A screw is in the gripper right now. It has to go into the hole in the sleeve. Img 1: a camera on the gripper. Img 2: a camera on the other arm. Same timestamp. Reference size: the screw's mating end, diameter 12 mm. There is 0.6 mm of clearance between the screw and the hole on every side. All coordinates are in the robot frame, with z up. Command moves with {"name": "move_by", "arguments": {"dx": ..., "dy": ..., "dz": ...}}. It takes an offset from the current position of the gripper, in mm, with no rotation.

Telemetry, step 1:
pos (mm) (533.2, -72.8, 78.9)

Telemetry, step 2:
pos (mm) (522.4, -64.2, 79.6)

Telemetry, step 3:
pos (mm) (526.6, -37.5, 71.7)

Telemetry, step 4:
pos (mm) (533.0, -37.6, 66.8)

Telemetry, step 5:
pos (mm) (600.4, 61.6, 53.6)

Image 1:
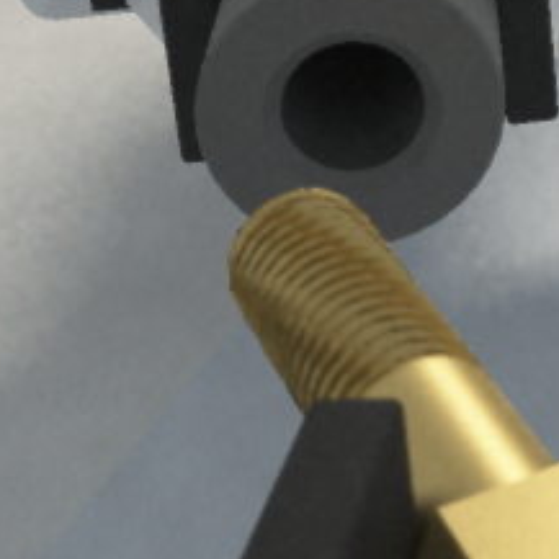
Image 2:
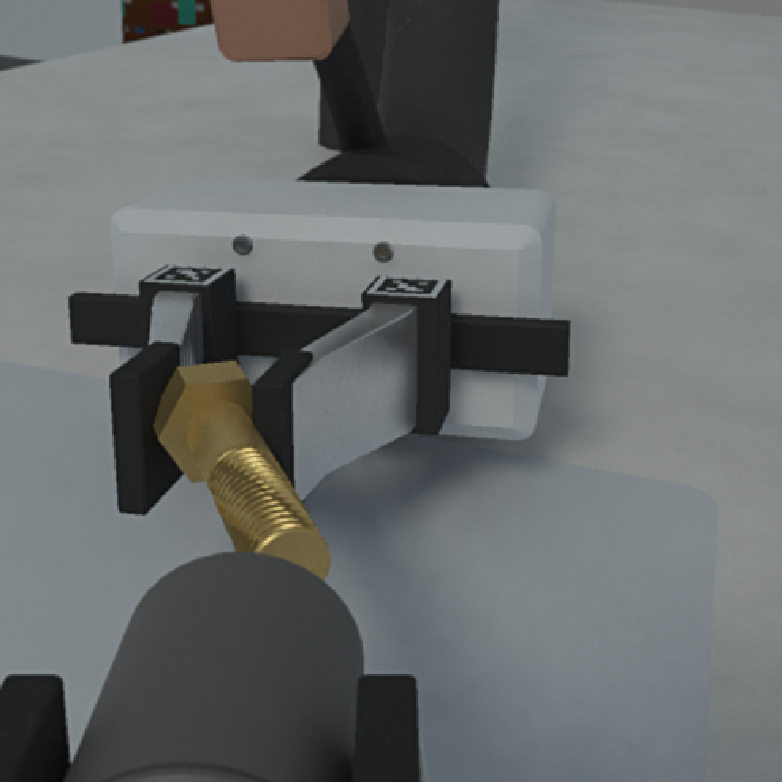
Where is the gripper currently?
(600.4, 61.6, 53.6)
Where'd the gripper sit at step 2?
(522.4, -64.2, 79.6)
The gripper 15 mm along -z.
{"name": "move_by", "arguments": {"dx": 0.0, "dy": 0.0, "dz": -15.0}}
